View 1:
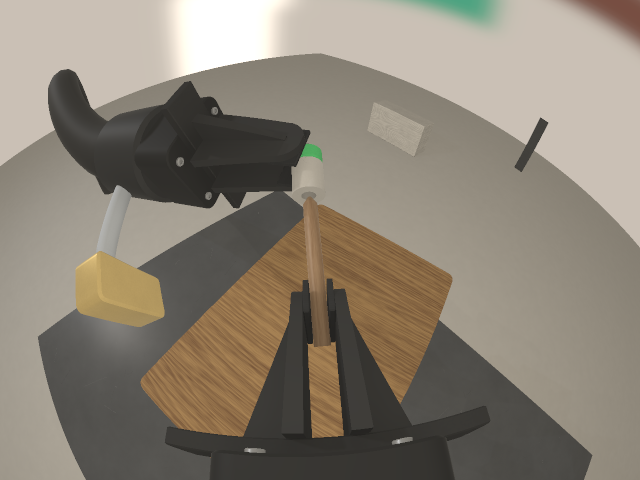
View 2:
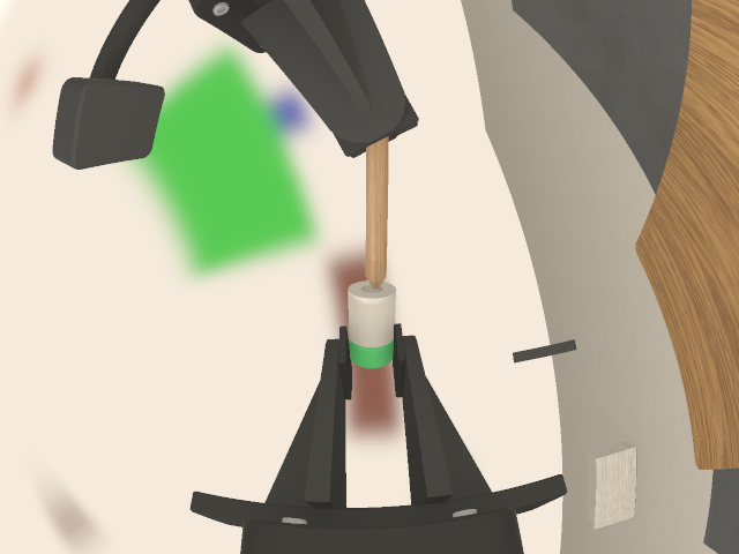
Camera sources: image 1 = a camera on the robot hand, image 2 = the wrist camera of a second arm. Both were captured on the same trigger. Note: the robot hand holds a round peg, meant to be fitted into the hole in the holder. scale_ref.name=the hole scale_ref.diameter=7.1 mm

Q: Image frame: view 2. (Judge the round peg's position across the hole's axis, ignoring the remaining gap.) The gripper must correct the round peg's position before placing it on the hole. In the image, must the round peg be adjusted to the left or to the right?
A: To the left
